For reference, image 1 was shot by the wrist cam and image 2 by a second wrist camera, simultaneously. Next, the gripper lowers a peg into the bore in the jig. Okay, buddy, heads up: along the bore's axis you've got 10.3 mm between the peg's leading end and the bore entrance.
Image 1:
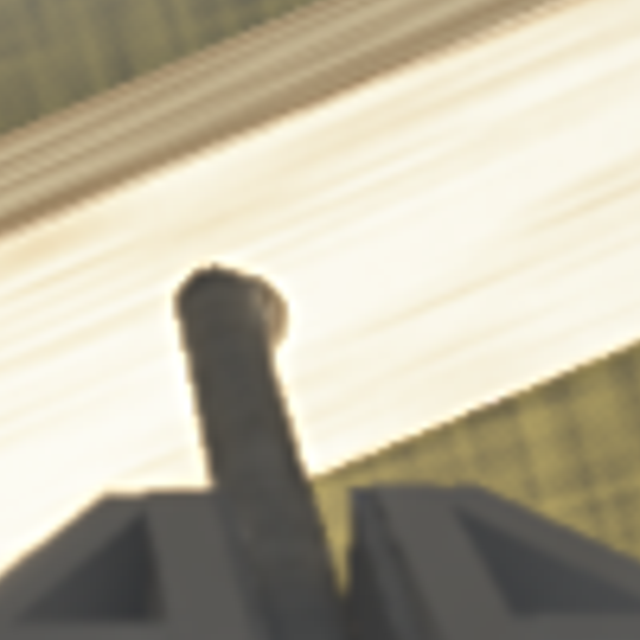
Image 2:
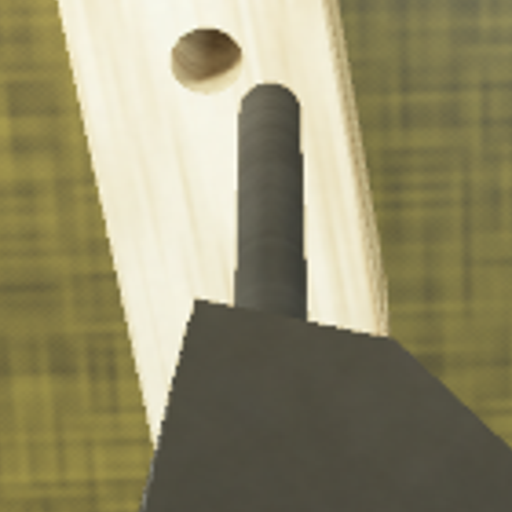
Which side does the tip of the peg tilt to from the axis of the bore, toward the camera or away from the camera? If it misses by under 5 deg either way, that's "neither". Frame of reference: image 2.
neither

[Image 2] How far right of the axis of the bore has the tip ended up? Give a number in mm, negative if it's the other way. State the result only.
+5

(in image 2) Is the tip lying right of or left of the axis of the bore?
Right

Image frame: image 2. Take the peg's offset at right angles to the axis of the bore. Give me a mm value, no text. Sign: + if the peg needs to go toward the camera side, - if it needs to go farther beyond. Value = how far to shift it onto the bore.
-1

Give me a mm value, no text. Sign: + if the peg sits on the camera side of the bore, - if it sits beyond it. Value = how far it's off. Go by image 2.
1

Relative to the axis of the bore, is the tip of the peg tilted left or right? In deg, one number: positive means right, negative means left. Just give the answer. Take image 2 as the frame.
0
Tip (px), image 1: (214,304)
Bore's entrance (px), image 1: (240,321)
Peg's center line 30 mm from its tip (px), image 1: (270,531)
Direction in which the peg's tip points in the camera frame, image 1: [-0.01, -0.21, 0.98]
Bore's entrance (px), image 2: (206,61)
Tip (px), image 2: (269,110)
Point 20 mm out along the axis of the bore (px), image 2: (200,197)
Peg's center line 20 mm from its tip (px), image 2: (270,260)
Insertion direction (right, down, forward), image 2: [0.00, -0.33, 0.95]
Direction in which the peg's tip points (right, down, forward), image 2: [0.00, -0.31, 0.95]
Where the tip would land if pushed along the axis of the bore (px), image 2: (268,45)
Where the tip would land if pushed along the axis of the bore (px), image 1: (198,247)
